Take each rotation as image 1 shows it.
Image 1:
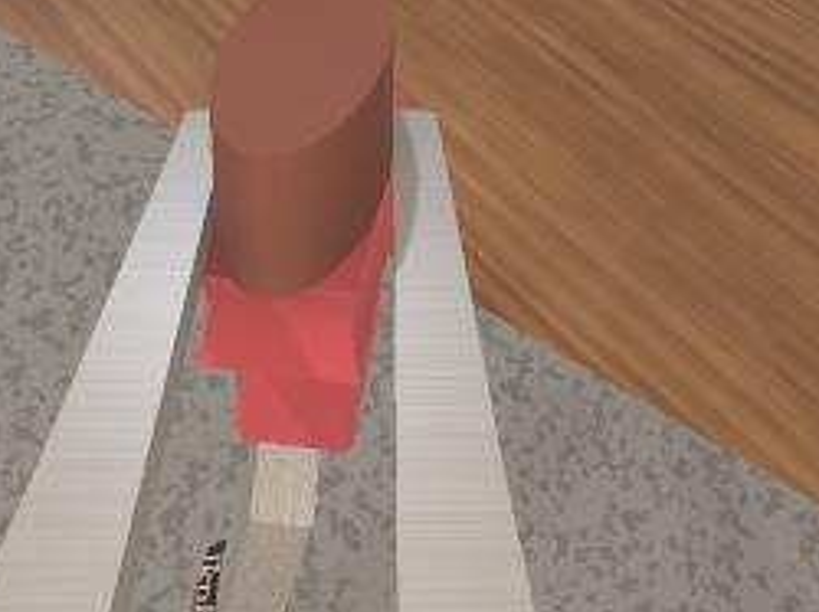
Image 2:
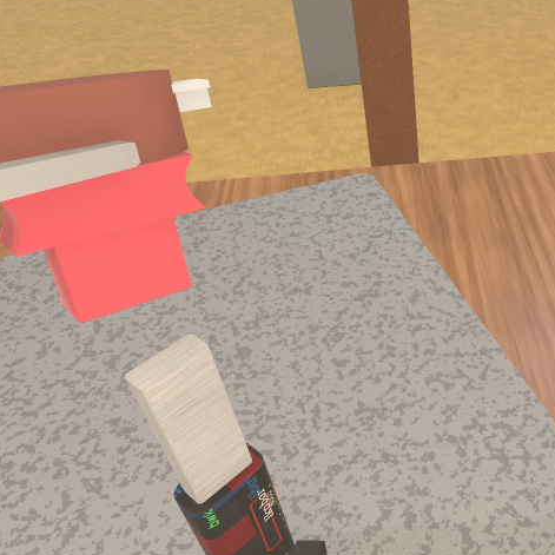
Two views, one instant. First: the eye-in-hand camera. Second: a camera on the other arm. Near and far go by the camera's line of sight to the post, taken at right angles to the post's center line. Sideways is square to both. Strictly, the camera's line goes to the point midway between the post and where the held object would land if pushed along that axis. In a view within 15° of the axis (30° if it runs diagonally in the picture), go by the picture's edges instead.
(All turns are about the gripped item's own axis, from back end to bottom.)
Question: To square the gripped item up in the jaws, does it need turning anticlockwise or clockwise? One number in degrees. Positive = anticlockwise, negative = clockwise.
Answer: 9
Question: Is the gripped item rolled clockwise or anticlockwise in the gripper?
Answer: clockwise
